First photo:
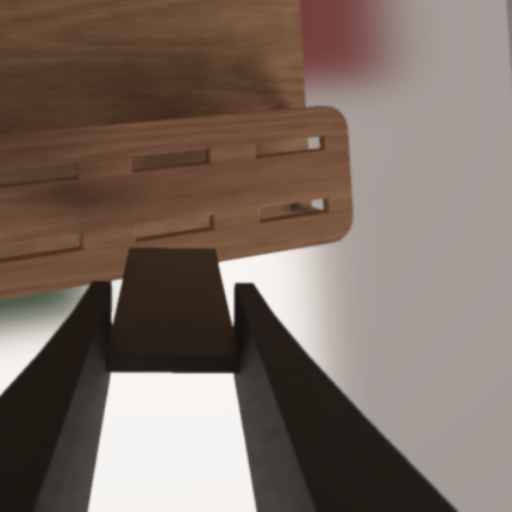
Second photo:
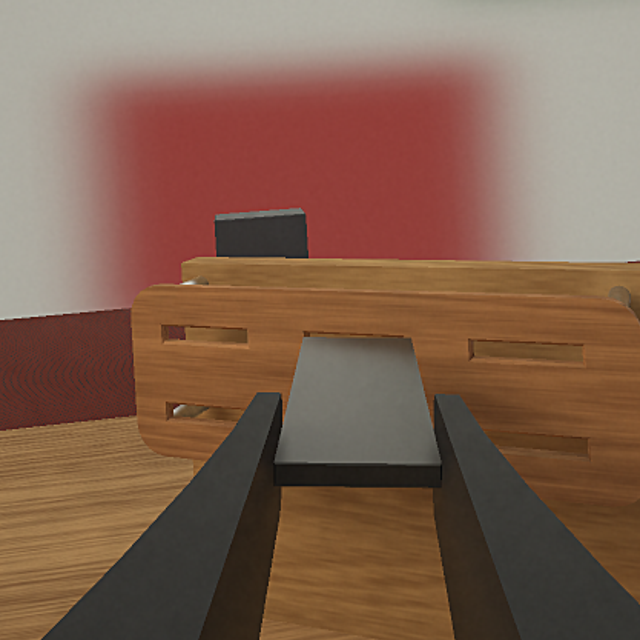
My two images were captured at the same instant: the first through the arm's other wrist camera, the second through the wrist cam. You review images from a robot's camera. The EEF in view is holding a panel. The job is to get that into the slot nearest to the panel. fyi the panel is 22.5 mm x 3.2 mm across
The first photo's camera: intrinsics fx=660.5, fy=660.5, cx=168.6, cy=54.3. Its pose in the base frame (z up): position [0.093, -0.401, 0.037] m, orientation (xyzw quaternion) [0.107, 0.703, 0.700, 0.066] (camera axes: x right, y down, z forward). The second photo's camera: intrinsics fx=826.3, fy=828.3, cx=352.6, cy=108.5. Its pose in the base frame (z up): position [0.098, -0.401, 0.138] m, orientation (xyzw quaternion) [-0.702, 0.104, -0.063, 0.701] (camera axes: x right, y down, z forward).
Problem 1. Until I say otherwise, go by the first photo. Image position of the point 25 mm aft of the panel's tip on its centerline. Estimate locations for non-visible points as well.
(172, 287)
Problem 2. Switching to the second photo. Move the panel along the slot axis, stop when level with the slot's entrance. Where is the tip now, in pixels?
(375, 329)
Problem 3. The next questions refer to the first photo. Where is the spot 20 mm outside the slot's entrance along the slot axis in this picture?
(203, 244)
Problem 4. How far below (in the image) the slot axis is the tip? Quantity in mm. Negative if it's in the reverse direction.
4
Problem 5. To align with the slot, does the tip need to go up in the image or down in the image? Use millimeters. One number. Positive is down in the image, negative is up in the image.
-4
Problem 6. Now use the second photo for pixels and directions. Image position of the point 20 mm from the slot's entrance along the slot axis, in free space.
(318, 373)
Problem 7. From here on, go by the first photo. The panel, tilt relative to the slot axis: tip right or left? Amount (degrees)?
20.2 degrees right
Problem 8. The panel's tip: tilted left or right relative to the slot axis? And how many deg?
20.2 degrees right
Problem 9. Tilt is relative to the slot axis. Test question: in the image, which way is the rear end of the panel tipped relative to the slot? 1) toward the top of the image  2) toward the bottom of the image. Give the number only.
2
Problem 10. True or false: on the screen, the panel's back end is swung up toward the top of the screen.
False
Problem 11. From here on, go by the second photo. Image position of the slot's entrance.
(353, 344)
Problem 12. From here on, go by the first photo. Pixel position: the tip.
(172, 254)
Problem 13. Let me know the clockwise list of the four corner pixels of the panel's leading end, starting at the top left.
(129, 247), (215, 248), (215, 260), (129, 259)
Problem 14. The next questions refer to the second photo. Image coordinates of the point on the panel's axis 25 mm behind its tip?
(357, 384)
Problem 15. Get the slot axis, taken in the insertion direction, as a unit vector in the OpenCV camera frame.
[0.35, -0.03, 0.94]
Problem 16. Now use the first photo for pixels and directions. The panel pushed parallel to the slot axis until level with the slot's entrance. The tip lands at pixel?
(157, 243)
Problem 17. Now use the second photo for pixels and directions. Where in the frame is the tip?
(357, 345)
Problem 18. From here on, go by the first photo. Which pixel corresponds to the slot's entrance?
(175, 227)
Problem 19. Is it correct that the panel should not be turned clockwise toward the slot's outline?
Yes
